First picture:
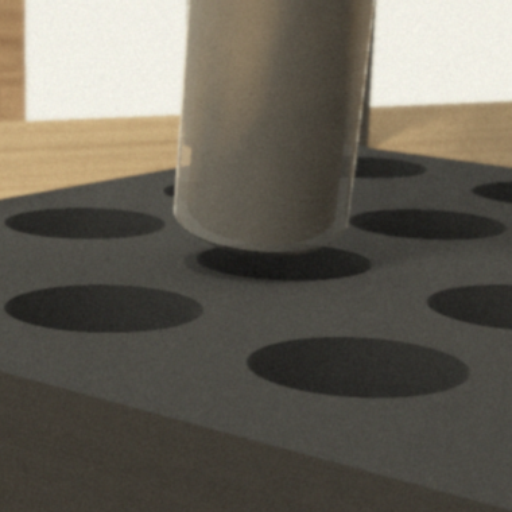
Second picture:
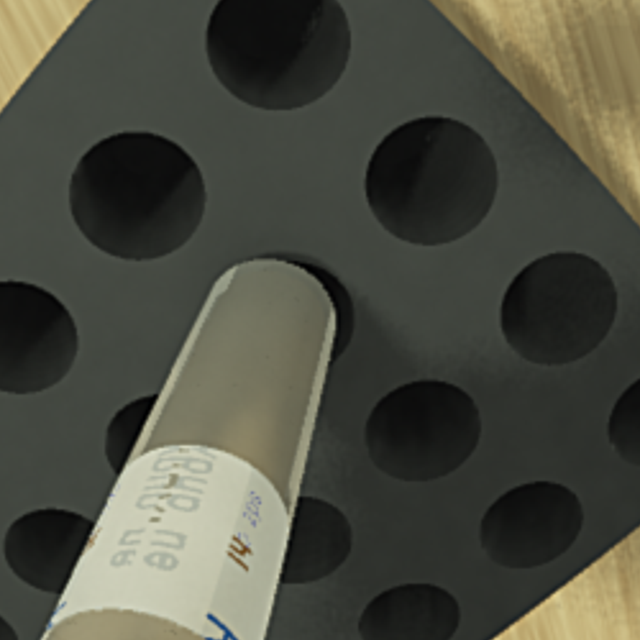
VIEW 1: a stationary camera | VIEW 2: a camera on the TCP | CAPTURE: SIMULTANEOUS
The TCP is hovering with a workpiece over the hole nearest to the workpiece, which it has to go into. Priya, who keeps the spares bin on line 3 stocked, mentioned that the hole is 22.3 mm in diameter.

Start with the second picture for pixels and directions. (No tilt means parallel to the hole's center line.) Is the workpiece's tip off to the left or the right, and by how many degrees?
The right, 12°

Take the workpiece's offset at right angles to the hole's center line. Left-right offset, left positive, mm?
3 mm

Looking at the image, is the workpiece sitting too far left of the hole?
Yes

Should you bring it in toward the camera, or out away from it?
Out away from it

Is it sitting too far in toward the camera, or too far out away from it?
Too far in toward the camera

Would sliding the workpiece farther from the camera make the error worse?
No
